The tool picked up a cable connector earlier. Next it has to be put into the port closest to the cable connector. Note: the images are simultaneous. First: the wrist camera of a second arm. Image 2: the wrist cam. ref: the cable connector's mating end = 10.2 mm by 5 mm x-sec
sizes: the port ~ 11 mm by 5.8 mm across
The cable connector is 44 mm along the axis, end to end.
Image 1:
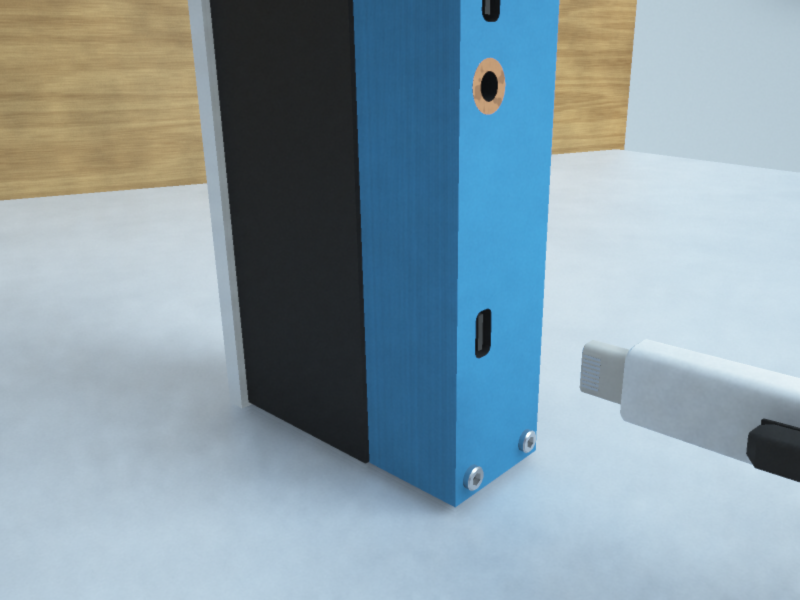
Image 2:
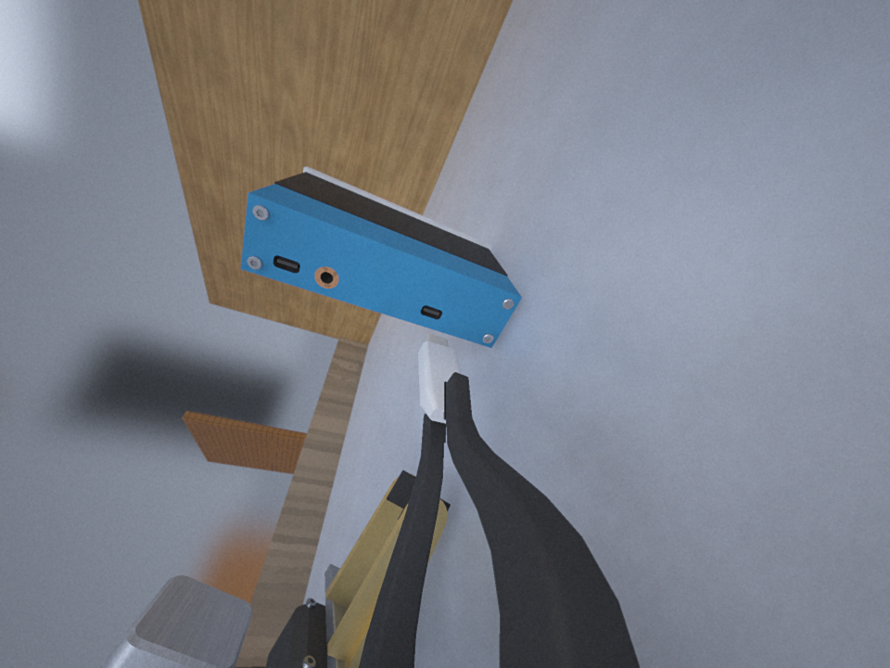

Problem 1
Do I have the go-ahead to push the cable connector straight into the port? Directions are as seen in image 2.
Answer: Yes. It's lined up and straight, so push it straight in.
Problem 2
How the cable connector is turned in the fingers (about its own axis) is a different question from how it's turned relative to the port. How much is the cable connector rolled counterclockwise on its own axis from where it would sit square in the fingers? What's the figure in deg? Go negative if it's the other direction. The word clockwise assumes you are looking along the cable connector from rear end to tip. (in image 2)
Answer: +3
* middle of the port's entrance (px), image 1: [483, 333]
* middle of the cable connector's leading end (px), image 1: [586, 365]
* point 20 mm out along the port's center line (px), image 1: [564, 357]
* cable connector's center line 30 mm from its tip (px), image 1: [751, 414]
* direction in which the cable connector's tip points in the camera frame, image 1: [-0.73, -0.21, 0.66]
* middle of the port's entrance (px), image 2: [431, 312]
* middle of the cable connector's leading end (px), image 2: [435, 340]
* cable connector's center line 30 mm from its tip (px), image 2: [441, 386]
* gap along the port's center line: 24.9 mm
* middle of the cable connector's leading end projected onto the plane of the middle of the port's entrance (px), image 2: [431, 312]
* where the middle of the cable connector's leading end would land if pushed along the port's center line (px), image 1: [483, 334]
